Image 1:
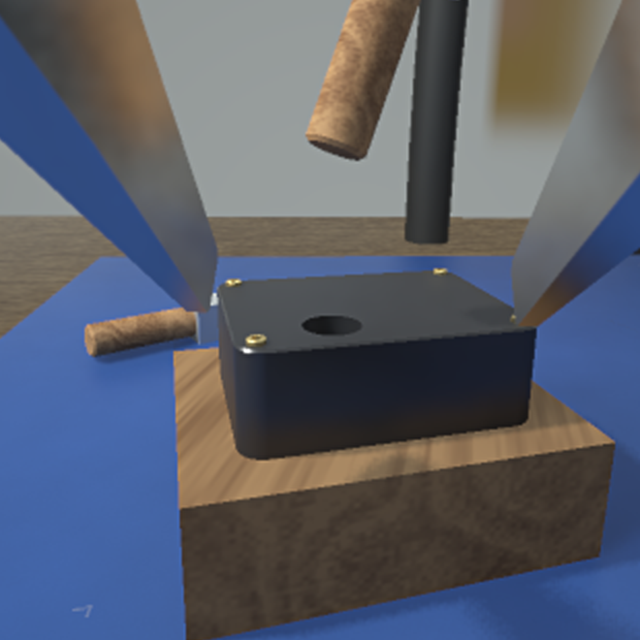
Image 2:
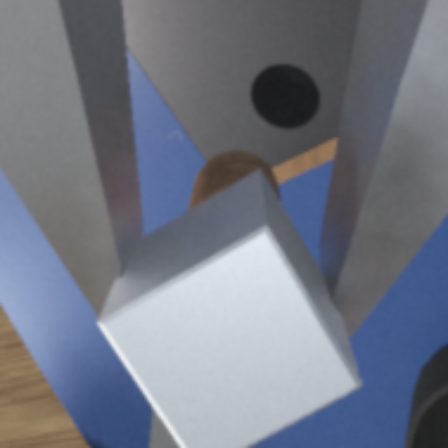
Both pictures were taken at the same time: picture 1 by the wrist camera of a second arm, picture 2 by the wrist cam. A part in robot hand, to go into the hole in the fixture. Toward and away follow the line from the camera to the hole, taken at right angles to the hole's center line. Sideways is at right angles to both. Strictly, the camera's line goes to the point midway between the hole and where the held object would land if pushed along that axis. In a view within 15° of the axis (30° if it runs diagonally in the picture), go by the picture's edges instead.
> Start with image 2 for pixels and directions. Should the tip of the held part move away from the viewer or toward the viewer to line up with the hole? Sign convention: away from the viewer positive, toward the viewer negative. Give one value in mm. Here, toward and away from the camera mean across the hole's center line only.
0.0

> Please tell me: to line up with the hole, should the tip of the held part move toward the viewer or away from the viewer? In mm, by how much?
0.0 mm

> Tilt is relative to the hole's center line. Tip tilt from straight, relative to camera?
21.8° away from the camera.

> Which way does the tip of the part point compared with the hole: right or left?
Left

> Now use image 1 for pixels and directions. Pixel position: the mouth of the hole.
x=332, y=325

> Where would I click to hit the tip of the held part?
x=334, y=150

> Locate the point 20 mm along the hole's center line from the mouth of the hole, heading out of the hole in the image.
x=333, y=252

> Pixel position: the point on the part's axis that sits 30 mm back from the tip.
x=373, y=37

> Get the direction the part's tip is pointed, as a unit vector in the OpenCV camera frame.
[-0.33, 0.94, 0.01]

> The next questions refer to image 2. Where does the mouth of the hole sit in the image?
x=285, y=96

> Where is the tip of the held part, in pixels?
x=235, y=191

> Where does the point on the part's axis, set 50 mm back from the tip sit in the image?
x=233, y=263

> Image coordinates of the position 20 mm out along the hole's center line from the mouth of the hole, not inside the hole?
x=266, y=133

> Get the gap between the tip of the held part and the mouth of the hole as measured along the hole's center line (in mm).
46.1 mm

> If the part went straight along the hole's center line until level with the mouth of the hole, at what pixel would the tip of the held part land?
x=284, y=96

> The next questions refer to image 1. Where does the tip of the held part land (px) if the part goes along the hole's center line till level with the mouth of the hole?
x=332, y=325
